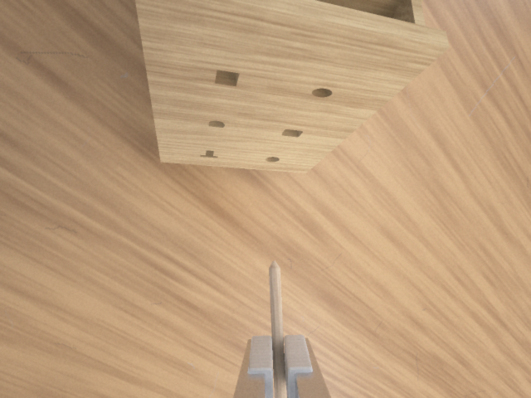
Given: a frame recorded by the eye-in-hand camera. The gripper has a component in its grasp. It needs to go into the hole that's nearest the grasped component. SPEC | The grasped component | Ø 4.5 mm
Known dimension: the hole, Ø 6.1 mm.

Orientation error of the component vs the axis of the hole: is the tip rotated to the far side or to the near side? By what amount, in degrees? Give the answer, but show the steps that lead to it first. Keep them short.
Tip at (273, 261)
30 mm back along its center line: (277, 342)
If it were straight, that would be at (275, 343)
The difference has a component of 1.1 px to the far side
At about 0.5 px/mm, that's 1.1 / 0.5 = 2.2 mm
Its back end leans asin(2.2 / 30) = 4° that way, so its tip points to the near side
Final answer: near side, 4°

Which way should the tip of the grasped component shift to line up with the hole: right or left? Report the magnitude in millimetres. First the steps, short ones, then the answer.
Tip at (273, 261), hole at (272, 159)
Gap along the axis ≈ 43.1 mm
Pushed straight in, it lands at (271, 159)
Its miss has a component of 0.7 px left
Scale that way ≈ 2.32 px/mm
Offset = 0.7 / 2.32 = 0.3 mm
Final answer: right, 0.3 mm
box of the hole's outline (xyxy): [265, 156, 279, 162]
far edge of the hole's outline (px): (272, 162)
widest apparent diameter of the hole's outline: 14 px
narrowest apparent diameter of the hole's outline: 5 px
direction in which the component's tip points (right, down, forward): [-0.05, -0.98, 0.19]
